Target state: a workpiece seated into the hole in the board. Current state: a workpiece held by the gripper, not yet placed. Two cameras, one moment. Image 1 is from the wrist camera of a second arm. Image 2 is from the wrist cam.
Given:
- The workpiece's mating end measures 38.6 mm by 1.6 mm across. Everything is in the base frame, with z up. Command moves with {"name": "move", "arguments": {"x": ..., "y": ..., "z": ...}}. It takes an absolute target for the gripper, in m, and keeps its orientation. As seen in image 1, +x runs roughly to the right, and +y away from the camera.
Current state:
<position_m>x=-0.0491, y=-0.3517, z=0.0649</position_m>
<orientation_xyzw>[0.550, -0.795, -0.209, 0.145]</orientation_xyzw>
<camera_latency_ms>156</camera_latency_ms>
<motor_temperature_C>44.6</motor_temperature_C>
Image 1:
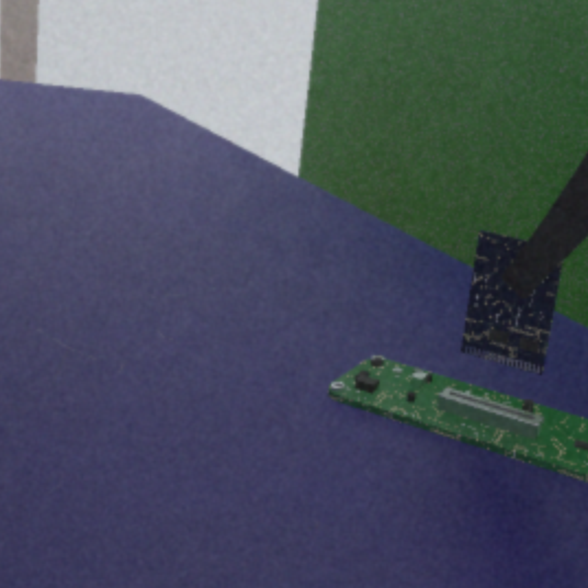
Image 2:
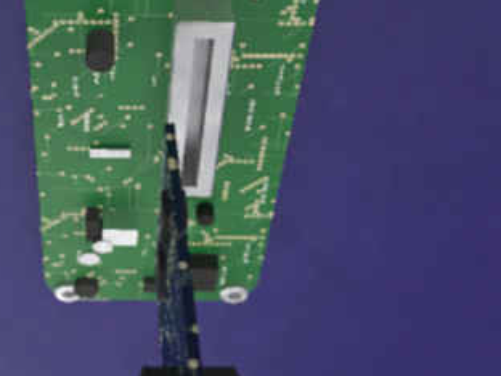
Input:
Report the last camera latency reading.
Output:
156 ms
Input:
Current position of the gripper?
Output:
x=-0.0491, y=-0.3517, z=0.0649
